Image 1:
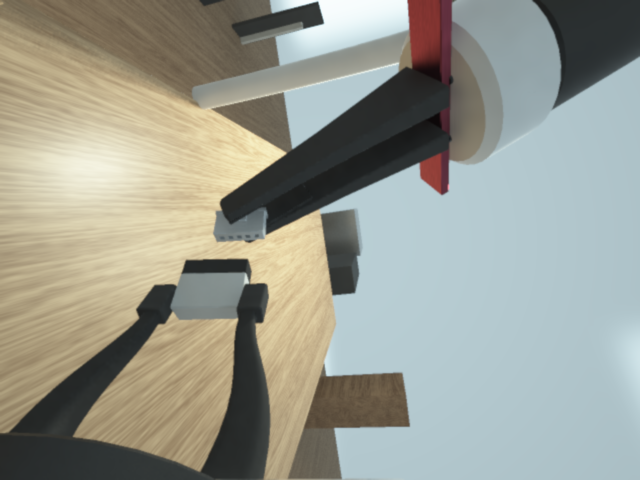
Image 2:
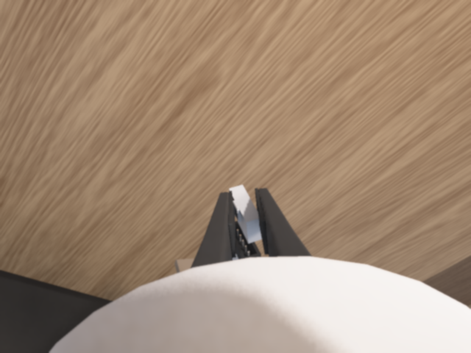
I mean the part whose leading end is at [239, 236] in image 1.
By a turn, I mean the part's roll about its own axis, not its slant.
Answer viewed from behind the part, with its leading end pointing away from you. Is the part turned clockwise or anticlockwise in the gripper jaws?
anticlockwise
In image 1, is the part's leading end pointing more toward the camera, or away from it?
toward
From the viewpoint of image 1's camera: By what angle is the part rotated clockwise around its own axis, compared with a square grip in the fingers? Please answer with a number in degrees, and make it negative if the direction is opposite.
+15
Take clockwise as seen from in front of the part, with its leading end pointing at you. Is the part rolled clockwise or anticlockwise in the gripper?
clockwise
